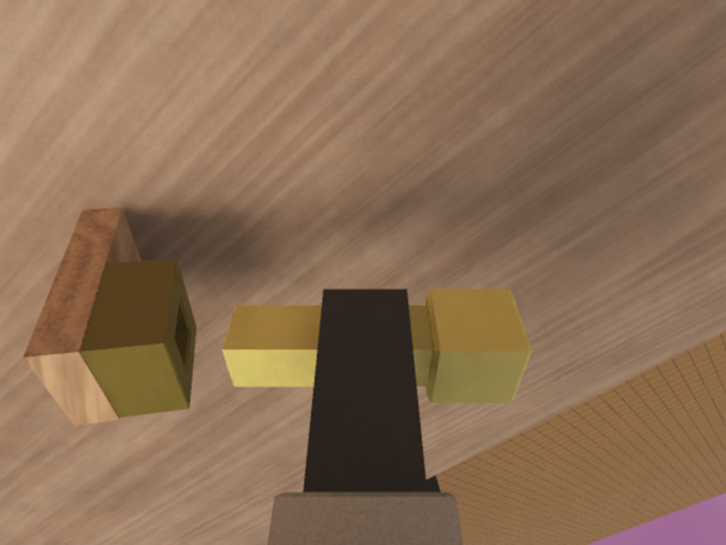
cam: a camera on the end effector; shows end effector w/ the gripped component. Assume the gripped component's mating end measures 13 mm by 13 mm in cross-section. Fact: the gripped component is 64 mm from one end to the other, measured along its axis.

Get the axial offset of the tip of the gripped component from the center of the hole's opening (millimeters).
13.4 mm

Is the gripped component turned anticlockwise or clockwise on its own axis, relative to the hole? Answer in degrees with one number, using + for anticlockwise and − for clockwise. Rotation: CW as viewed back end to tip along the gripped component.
-3

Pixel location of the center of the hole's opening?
[183, 333]

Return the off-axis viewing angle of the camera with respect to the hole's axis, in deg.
79 degrees

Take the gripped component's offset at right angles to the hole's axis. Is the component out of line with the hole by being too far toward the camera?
Yes

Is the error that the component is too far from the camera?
No

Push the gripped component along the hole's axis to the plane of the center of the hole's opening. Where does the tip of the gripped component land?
[171, 352]

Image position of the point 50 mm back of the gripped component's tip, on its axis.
[453, 345]

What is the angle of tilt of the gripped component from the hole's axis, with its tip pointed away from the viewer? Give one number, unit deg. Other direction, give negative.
10

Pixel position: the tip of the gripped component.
[233, 345]

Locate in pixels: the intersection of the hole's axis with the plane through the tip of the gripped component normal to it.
[238, 328]

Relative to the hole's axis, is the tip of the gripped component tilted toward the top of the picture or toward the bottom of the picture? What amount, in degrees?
Up, 6 degrees

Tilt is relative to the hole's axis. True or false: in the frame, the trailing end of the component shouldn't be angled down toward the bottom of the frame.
True

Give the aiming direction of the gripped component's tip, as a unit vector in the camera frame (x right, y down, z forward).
[-1.00, 0.00, 0.00]

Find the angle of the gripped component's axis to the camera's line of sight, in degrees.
74 degrees

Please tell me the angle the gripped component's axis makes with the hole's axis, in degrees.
12 degrees
